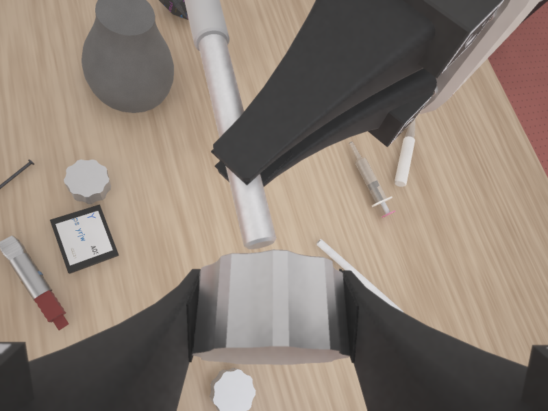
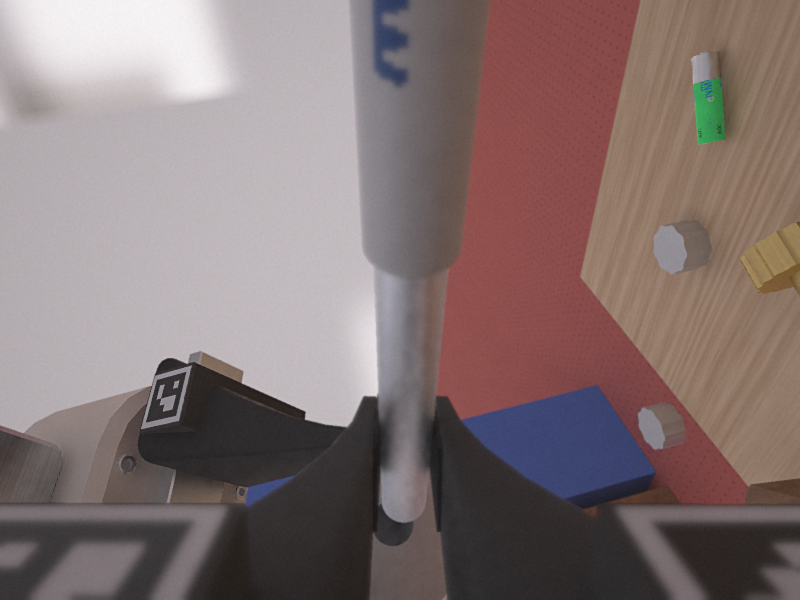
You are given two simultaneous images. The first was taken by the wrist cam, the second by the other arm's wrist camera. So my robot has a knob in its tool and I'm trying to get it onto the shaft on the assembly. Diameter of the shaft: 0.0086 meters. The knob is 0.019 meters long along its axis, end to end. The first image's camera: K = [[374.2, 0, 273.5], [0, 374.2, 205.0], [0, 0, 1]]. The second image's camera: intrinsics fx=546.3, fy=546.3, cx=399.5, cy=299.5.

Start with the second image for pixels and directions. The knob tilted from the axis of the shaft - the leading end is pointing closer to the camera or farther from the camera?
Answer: closer

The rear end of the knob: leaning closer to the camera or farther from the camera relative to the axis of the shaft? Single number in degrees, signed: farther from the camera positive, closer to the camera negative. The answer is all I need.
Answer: 14

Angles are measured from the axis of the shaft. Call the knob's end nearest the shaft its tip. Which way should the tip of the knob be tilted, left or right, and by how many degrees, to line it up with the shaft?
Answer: Left, 10 degrees

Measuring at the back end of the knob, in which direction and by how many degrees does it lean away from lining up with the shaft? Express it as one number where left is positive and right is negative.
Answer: +10°

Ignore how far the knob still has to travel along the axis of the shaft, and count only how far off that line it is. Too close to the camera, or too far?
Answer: Too close.

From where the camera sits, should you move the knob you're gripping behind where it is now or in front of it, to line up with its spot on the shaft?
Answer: Behind

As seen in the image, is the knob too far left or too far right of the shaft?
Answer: Too far left

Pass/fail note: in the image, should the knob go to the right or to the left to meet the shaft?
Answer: To the right
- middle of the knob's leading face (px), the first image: [271, 275]
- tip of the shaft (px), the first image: [260, 245]
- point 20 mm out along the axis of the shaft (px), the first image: [280, 325]
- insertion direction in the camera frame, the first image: [-0.24, -0.92, 0.30]
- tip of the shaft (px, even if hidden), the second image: [403, 502]
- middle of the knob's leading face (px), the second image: [392, 522]
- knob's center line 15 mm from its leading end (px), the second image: [381, 532]
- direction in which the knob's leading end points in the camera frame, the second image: [0.18, -0.49, -0.85]
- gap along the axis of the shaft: 8.2 mm
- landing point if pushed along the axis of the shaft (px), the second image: [392, 505]
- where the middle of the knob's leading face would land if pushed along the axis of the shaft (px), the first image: [263, 242]

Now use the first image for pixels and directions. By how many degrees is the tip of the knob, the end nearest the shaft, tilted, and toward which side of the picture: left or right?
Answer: 14° to the right

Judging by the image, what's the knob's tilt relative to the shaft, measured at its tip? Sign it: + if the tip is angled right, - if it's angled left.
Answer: 14°

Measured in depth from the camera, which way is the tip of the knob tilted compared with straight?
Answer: Away from the camera

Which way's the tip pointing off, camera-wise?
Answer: Away from the camera.

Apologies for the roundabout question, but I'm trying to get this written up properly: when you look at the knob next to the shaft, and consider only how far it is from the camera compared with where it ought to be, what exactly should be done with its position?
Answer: Move it farther from the camera

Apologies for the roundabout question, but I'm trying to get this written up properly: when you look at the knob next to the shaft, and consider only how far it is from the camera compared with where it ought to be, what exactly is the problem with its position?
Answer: It's too close to the camera
